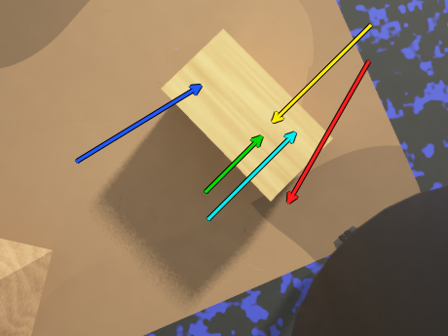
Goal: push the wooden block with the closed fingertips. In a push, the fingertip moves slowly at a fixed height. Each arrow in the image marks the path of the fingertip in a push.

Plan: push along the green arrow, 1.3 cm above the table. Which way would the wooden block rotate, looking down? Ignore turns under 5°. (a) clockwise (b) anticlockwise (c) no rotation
b
